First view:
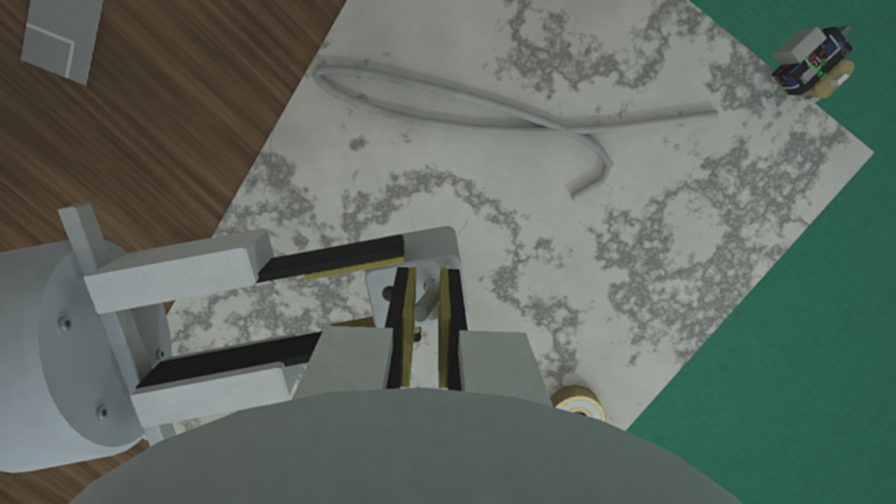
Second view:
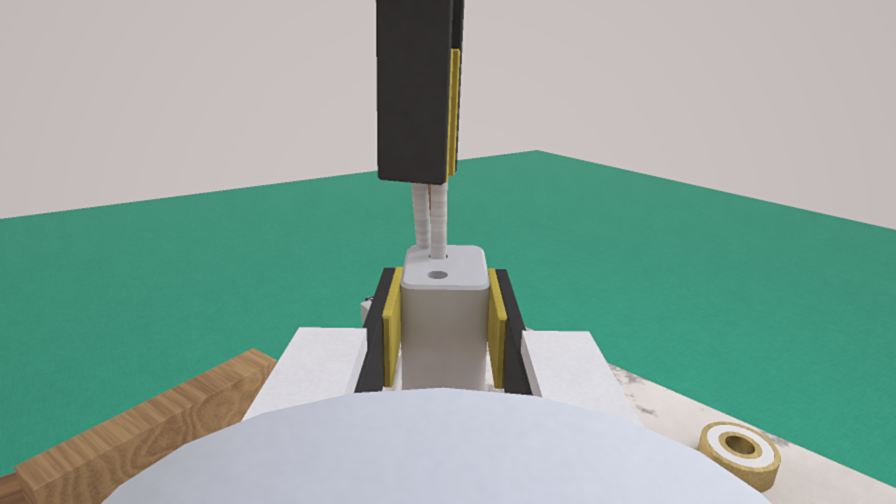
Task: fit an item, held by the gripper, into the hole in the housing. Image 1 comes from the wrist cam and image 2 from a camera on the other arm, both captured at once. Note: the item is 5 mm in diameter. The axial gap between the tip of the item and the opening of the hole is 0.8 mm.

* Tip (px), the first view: [451, 271]
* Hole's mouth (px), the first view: [390, 293]
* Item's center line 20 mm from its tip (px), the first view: [437, 289]
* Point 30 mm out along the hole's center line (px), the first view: [382, 328]
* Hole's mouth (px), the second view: [437, 274]
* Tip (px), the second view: [424, 245]
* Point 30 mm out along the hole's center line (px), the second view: [438, 172]
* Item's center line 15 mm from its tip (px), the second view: [421, 205]
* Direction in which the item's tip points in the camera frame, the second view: [0.04, 0.82, 0.56]
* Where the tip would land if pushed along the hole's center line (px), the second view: [424, 247]
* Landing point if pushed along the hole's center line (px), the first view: [451, 270]

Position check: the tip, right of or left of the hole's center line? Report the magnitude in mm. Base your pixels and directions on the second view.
4 mm left

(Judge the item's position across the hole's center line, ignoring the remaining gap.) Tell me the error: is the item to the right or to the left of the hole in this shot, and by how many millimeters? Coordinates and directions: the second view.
To the left, 4 millimeters

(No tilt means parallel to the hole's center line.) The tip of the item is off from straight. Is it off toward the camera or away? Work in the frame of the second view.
away

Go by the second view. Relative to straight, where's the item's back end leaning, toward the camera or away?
It's leaning toward the camera.

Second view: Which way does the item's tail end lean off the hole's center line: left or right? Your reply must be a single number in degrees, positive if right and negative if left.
-4

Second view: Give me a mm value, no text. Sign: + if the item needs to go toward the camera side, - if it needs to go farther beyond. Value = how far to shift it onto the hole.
23

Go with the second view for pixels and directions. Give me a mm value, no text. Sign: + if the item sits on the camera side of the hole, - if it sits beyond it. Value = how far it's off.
-23
